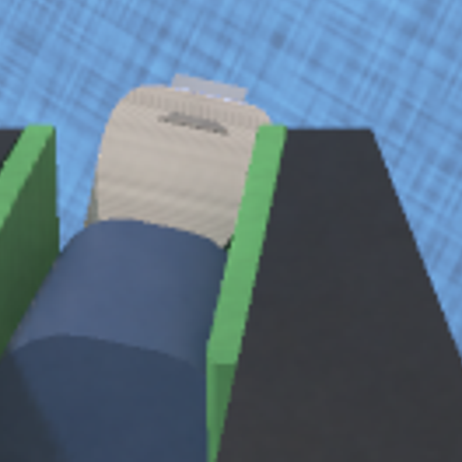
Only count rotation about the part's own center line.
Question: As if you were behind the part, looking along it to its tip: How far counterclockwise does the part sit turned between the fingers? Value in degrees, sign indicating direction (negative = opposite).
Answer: -12.7
